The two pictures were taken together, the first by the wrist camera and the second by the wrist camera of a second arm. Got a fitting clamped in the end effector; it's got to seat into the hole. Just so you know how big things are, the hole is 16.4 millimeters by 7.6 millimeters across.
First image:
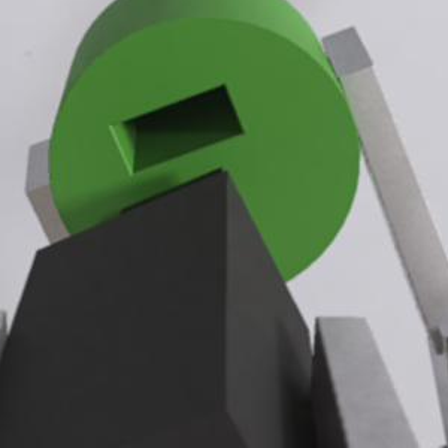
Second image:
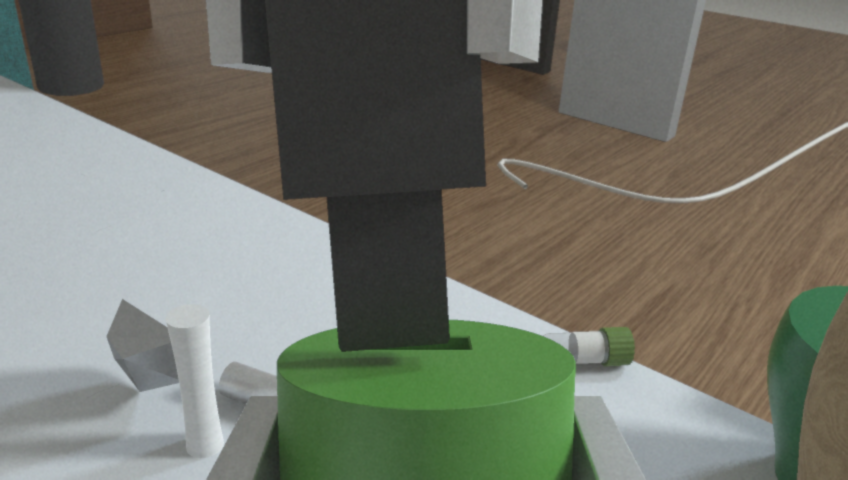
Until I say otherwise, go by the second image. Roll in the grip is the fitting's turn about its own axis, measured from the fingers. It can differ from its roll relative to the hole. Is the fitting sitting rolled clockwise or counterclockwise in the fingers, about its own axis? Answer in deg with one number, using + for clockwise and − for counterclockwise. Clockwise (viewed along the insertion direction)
-27

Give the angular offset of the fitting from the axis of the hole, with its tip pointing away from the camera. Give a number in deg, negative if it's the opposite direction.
1

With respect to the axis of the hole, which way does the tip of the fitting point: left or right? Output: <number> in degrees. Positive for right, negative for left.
3

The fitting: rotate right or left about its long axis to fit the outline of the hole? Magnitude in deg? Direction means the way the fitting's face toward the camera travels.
left, 5°

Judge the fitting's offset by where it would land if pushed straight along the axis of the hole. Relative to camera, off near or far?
Near

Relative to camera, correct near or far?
Far

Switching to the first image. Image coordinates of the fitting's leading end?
(181, 206)

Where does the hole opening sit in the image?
(177, 130)

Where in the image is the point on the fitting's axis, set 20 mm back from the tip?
(174, 281)

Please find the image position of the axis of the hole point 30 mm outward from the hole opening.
(178, 225)

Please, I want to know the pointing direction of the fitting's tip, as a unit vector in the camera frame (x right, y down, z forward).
[0.06, -0.36, 0.93]

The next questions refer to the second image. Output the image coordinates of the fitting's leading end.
(393, 341)

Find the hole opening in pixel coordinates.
(416, 342)

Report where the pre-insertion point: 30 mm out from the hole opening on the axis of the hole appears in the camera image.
(416, 147)

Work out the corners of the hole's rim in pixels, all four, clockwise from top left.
(366, 335), (467, 335), (470, 349), (362, 349)

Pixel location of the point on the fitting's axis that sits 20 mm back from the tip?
(384, 201)

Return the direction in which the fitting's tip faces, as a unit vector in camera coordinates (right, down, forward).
[0.06, 0.98, 0.17]

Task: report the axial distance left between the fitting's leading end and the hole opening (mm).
2.9 mm

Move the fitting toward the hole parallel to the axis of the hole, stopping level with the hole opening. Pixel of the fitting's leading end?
(394, 361)

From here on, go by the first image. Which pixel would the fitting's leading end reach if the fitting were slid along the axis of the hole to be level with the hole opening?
(181, 197)

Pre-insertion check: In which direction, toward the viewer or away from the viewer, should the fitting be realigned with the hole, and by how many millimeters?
Toward the viewer, 10.1 mm

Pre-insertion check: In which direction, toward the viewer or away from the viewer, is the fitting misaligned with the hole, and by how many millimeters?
Away from the viewer, 10.1 mm
